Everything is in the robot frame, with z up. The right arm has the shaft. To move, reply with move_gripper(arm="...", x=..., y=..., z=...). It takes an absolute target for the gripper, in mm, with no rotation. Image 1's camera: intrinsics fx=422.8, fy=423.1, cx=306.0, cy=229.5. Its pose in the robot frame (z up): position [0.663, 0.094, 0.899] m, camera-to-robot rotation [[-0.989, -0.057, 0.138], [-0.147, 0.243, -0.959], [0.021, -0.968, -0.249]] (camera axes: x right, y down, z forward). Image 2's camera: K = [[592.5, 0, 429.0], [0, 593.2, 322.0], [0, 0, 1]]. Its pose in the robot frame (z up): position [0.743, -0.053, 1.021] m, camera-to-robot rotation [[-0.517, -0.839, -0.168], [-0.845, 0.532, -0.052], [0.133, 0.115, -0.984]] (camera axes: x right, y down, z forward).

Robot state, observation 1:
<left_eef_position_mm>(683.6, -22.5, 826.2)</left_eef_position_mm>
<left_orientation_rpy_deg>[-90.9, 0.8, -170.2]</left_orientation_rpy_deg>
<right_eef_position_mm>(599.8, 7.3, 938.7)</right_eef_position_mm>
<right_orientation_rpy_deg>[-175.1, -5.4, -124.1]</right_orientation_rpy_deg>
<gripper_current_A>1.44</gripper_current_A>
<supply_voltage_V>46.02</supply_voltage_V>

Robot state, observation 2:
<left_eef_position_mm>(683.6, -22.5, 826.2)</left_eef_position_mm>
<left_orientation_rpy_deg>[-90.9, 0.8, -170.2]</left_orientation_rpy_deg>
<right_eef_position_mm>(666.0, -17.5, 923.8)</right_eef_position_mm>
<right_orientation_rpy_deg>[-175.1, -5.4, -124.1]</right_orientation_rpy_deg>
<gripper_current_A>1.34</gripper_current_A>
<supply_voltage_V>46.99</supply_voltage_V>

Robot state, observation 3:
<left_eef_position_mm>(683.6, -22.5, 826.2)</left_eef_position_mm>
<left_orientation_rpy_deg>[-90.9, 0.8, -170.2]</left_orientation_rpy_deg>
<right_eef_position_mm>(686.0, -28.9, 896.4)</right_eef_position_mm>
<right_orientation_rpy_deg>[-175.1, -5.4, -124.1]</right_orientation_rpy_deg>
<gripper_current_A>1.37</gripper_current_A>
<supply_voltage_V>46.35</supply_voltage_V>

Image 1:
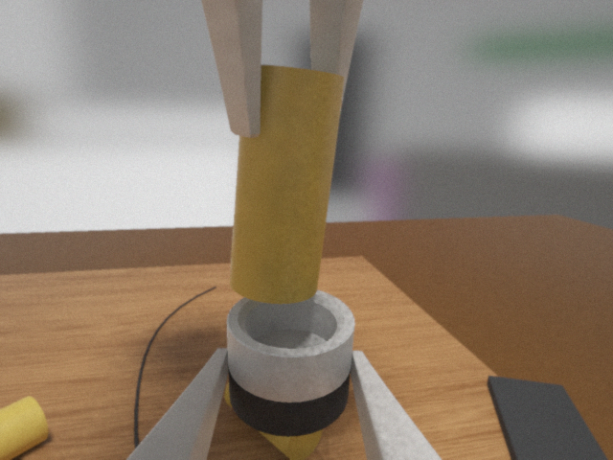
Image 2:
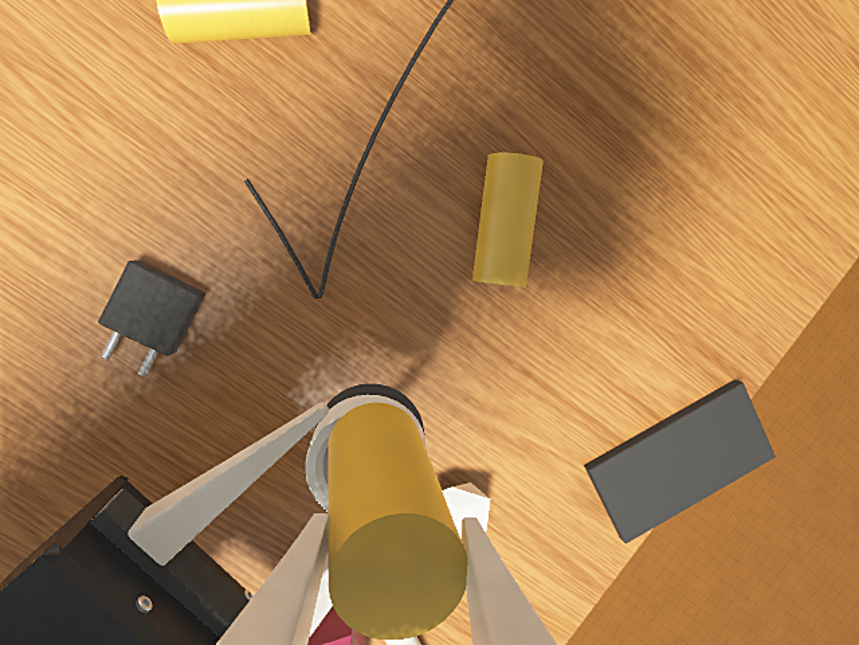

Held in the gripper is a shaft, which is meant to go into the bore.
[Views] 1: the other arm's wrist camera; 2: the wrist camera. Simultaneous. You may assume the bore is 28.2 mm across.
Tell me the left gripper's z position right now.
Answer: 826.2 mm

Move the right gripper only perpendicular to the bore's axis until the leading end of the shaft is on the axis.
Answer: move_gripper(arm="right", x=678.9, y=-21.4, z=895.4)
